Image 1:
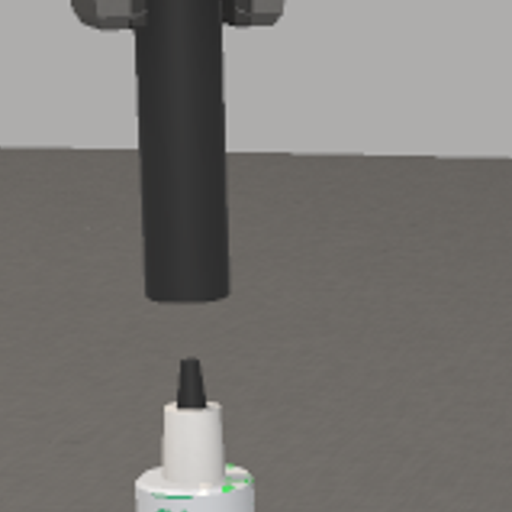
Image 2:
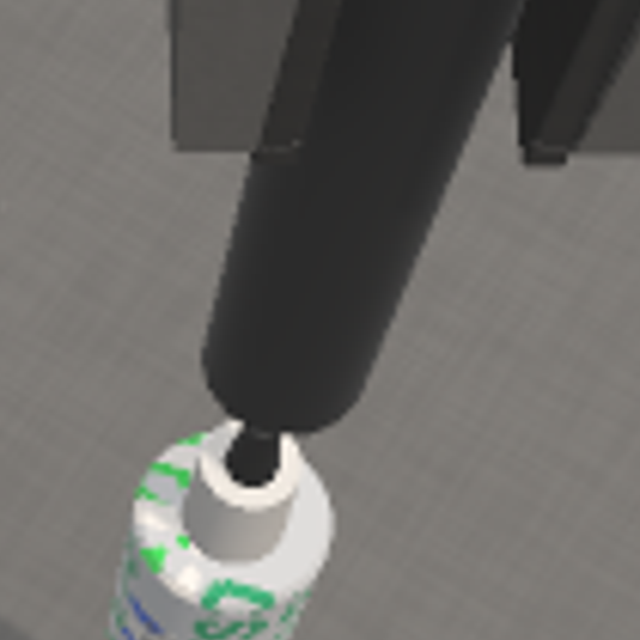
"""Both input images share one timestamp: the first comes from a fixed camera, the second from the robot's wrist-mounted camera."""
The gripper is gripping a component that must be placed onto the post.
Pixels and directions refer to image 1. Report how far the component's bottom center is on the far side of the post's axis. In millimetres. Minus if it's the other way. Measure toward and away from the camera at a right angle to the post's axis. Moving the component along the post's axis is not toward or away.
0.0
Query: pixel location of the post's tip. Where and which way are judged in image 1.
(190, 360)
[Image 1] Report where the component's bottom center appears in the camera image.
(187, 296)
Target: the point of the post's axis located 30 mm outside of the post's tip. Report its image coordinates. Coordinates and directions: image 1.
(181, 126)
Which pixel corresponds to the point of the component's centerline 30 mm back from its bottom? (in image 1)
(179, 58)
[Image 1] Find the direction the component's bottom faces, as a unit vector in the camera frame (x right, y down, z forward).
[0.00, 0.97, 0.24]
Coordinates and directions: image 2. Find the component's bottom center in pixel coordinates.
(284, 363)
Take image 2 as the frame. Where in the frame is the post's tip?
(264, 423)
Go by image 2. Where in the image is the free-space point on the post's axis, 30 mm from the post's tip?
(347, 171)
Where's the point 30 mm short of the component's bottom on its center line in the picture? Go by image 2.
(379, 76)
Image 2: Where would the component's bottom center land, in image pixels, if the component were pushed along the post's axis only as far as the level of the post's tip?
(264, 423)
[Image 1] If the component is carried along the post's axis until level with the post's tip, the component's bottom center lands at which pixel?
(190, 360)
